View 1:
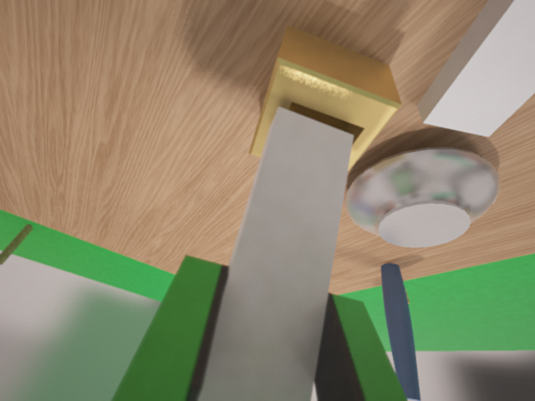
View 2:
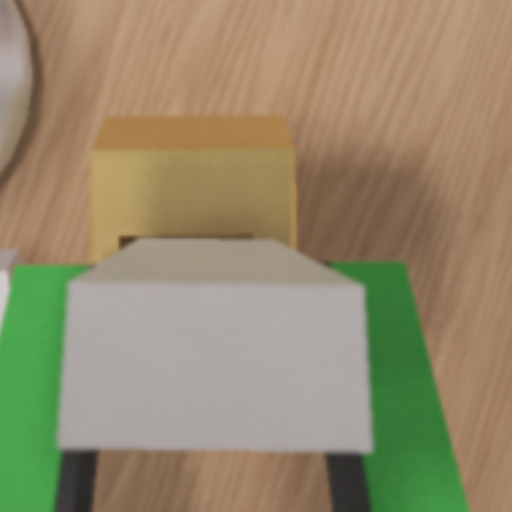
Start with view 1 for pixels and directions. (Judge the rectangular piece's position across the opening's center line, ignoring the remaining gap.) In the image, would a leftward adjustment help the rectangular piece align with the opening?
No
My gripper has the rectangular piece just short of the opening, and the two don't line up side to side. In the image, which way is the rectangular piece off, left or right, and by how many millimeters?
Left, 4.4 mm
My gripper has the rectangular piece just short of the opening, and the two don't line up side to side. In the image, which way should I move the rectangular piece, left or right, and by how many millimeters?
Right, 4.4 mm
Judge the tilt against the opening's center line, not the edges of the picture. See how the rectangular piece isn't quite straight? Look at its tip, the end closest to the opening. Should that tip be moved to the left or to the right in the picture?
Left
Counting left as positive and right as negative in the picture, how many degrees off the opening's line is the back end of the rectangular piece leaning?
7°
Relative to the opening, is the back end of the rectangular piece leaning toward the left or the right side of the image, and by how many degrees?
Toward the left side, 7 degrees
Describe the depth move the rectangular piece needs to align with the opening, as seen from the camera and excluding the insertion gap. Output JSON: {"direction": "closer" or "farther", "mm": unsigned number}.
{"direction": "farther", "mm": 1.6}
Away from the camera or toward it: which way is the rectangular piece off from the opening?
toward
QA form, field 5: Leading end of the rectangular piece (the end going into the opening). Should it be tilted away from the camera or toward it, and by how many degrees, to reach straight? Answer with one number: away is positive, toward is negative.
17°
